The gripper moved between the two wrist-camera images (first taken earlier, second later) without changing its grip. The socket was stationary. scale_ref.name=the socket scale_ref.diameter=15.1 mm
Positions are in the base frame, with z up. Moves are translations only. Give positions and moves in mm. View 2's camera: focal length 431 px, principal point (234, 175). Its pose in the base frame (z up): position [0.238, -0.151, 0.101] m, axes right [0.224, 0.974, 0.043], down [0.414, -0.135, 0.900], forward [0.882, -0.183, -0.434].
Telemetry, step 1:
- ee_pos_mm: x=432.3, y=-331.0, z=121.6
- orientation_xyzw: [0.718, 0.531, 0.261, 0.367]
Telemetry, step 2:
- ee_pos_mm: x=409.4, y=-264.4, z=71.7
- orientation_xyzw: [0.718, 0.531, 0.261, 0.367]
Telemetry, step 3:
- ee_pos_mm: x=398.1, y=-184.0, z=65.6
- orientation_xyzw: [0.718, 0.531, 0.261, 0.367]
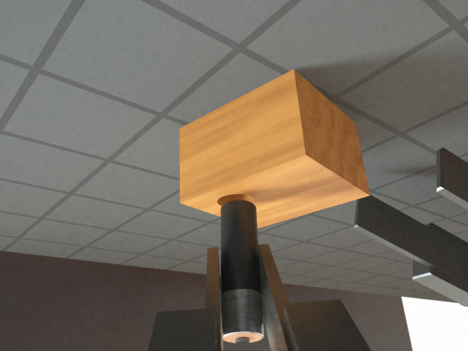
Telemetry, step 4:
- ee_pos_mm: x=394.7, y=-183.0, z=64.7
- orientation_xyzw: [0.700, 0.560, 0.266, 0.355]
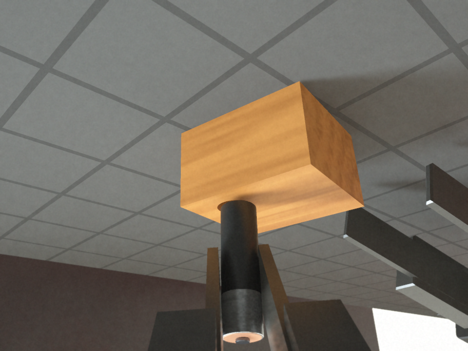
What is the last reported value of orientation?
[0.700, 0.560, 0.266, 0.355]
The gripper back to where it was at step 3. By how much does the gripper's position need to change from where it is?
x=3.4, y=-1.0, z=0.9
